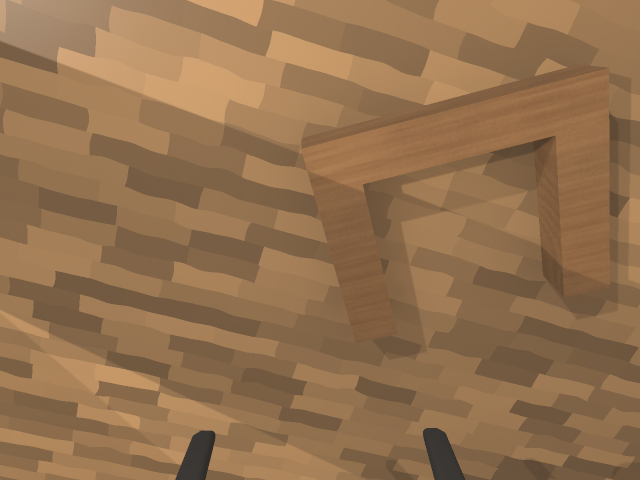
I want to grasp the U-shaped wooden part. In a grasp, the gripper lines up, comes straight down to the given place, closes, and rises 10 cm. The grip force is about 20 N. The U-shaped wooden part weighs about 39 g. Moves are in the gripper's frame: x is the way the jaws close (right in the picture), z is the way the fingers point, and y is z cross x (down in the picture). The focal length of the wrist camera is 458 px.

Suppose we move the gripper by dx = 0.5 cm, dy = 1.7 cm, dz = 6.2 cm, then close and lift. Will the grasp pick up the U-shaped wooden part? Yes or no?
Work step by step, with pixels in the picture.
Open fingertips: (260, 349) and (400, 347)
Their height above the table: 0.7 cm
Way in: clear.
Between the pads: nothing. They close 0.8 cm to the side of it.
Answer: No

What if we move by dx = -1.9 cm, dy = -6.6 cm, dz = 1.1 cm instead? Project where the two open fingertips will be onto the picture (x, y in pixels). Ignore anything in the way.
(121, 200) and (359, 198)

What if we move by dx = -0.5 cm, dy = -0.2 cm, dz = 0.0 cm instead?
(197, 430) and (405, 428)

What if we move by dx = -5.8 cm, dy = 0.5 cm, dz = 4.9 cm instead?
(90, 345) and (243, 344)
